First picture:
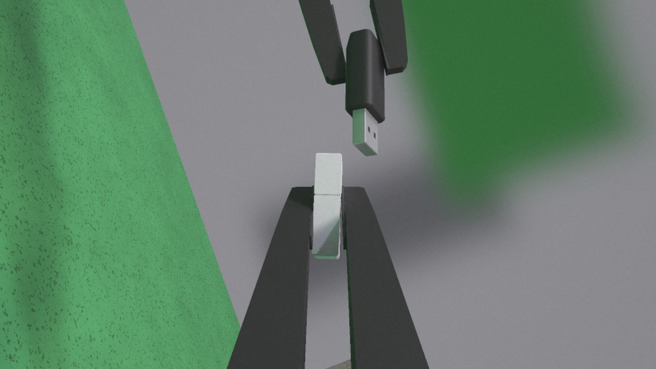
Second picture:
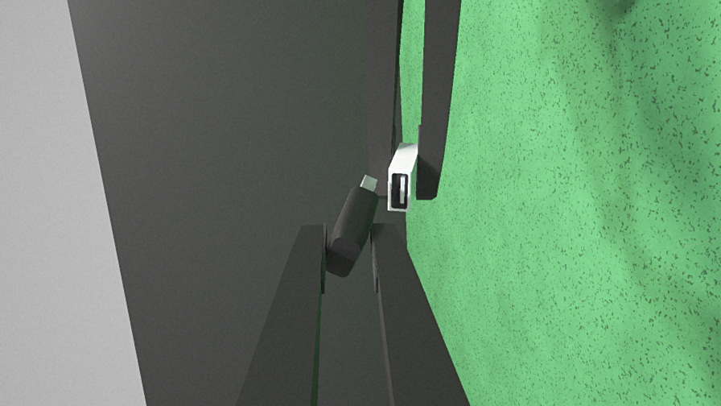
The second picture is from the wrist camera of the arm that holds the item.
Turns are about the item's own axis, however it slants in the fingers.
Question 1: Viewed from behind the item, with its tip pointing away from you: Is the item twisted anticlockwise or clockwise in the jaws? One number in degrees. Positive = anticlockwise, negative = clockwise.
-22
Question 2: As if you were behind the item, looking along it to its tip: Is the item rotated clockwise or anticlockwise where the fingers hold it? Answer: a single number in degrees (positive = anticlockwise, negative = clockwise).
-22
